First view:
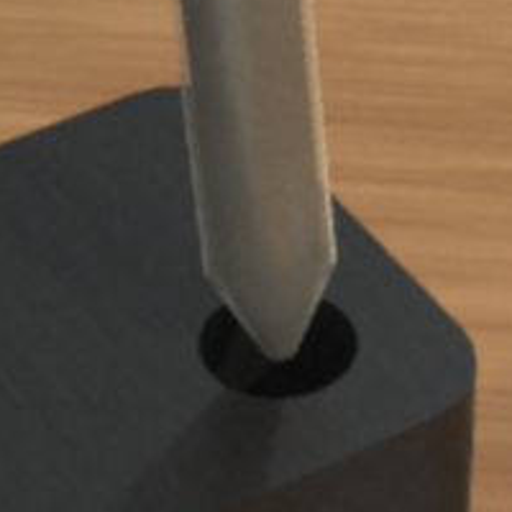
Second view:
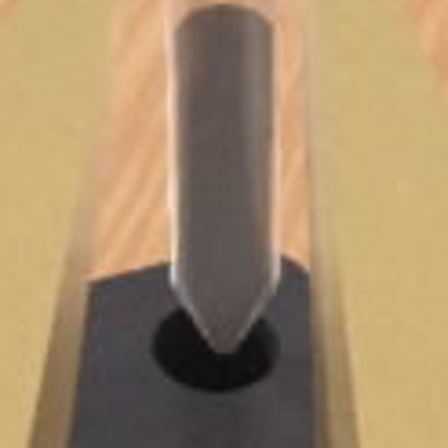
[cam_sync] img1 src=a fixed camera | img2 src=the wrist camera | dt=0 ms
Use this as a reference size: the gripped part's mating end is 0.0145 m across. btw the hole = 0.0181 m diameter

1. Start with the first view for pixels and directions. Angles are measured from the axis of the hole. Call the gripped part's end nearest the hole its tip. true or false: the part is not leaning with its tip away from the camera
true
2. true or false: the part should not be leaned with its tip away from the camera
false
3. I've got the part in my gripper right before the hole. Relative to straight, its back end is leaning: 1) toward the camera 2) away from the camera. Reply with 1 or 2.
2
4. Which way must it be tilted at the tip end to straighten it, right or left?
left
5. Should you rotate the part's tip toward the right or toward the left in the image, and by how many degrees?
Toward the left, 4.7°
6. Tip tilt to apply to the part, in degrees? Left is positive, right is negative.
+4.7°
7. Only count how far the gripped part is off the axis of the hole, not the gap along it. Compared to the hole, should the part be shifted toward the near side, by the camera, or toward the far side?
Toward the far side, 1.3 mm.
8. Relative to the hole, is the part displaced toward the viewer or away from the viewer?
Toward the viewer
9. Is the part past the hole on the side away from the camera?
No
